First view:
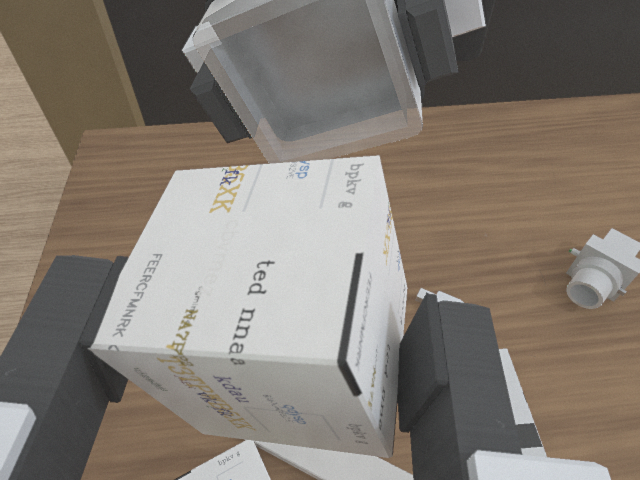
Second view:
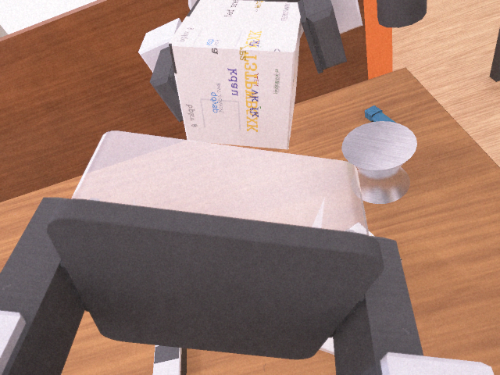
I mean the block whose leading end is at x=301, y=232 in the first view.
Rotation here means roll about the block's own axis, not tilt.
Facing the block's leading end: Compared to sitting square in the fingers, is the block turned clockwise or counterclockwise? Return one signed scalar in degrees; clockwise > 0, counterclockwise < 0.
22

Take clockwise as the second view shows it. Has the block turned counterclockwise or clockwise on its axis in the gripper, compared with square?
clockwise
